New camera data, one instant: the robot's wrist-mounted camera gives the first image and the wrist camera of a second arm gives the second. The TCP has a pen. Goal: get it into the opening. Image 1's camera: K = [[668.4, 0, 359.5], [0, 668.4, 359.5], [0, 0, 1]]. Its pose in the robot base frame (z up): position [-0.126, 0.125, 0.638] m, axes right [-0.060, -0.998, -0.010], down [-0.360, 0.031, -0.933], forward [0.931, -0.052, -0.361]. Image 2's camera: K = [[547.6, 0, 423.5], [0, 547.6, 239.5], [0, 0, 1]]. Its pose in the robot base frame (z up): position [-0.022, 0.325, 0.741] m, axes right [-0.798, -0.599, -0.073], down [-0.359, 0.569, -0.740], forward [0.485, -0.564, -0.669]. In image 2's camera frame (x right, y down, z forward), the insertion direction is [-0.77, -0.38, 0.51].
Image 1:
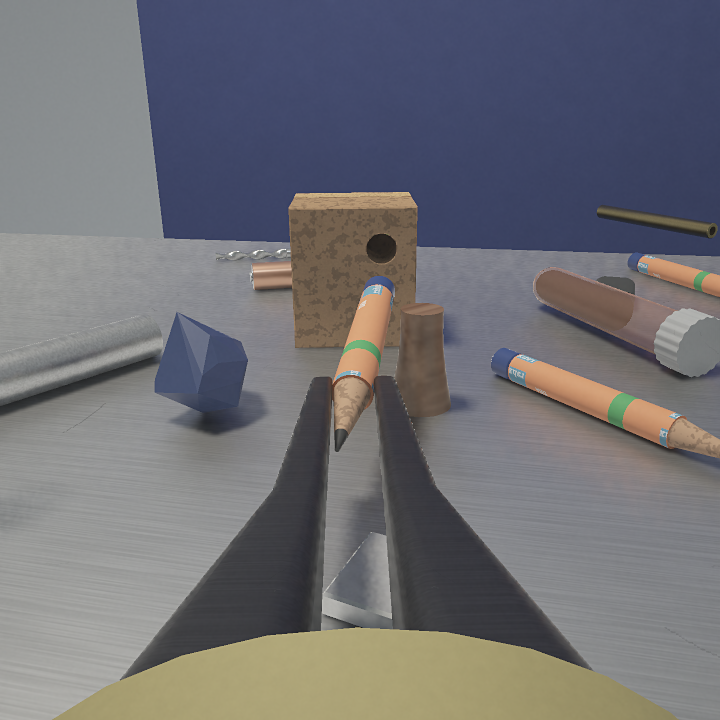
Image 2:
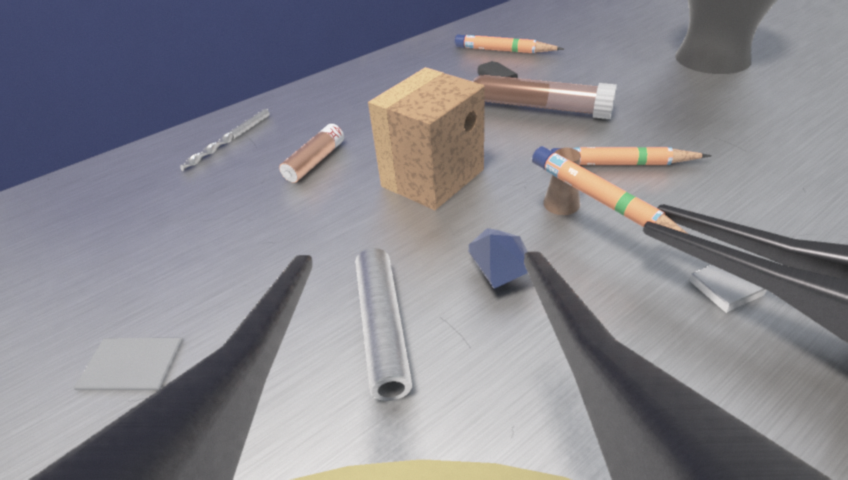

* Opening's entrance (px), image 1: (381, 248)
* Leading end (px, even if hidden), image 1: (379, 289)
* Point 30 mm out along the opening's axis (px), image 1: (385, 267)
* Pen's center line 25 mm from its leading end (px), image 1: (371, 319)
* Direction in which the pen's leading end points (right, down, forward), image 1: [0.12, -0.44, 0.89]
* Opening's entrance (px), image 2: (470, 121)
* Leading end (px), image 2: (536, 154)
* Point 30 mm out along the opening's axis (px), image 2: (517, 137)
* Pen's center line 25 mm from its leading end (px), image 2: (576, 176)
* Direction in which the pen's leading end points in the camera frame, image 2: [-0.68, -0.52, 0.51]
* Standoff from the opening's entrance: 43.5 mm
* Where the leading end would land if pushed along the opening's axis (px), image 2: (468, 130)
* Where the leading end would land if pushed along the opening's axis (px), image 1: (375, 259)
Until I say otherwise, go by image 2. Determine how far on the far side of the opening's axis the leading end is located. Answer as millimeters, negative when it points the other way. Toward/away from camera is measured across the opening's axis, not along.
+0.5
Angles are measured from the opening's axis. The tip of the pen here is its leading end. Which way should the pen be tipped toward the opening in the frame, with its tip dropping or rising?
dropping
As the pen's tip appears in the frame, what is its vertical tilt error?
Tip tilted up
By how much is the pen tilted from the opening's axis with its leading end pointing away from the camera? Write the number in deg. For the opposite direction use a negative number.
+3.2
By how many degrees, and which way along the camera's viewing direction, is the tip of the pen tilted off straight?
3.2° away from the camera
